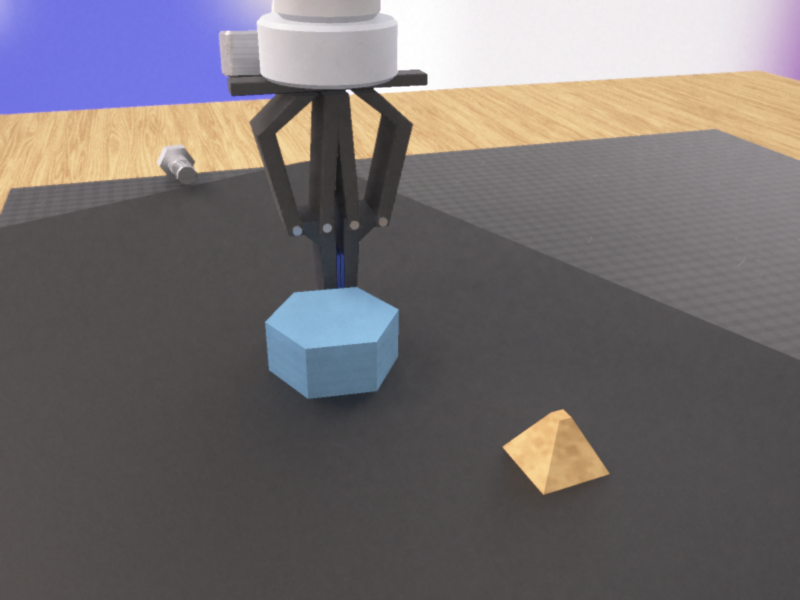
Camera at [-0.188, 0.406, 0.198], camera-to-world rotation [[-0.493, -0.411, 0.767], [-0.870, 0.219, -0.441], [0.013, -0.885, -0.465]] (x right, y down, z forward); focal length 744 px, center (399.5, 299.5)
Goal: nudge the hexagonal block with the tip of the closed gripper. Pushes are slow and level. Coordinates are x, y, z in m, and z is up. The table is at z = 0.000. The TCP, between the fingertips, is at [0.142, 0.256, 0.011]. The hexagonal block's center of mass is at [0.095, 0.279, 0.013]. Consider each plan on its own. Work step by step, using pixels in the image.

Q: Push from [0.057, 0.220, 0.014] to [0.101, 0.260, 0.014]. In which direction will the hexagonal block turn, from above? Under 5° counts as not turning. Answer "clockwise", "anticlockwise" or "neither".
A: Center of mass: [333, 339]
Path: [480, 344] to [363, 324]
Looking along the push, its line passes 0.018 m right of the center of mass.
Pushing on the right turns it counterclockwise.
Answer: anticlockwise

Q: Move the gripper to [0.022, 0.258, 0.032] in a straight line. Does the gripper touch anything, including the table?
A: Path of the gripper's tip: [336, 293] to [455, 368]
Height above the table: 0.011 m to 0.032 m
After 0.013 m, a finger hits the hexagonal block at [335, 289].
Answer: Yes

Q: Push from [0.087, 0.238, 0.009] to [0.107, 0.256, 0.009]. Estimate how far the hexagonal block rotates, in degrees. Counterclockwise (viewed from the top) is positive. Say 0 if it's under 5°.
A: Center of mass: [333, 339]
Path: [416, 333] to [364, 324]
Looking along the push, its line passes 0.025 m right of the center of mass.
Pushing on the right turns it counterclockwise.
Answer: 24

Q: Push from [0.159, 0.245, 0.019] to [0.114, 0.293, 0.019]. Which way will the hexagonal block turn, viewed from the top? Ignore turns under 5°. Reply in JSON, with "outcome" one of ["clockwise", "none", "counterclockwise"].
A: Center of mass: [333, 339]
Path: [340, 264] to [292, 318]
Looking along the push, its line passes 0.023 m right of the center of mass.
Pushing on the right turns it counterclockwise.
Answer: {"outcome": "counterclockwise"}

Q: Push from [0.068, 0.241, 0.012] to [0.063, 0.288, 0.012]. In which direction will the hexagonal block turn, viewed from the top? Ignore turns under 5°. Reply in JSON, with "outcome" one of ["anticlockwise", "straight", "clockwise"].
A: Center of mass: [333, 339]
Path: [430, 348] to [346, 380]
Looking along the push, its line passes 0.031 m left of the center of mass.
Pushing on the left turns it clockwise.
Answer: {"outcome": "clockwise"}

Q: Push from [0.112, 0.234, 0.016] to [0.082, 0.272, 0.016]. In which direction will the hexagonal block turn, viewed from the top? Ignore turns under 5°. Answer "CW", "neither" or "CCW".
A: Center of mass: [333, 339]
Path: [398, 300] to [360, 343]
Looking along the push, its line passes 0.015 m left of the center of mass.
Pushing on the left turns it clockwise.
Answer: CW
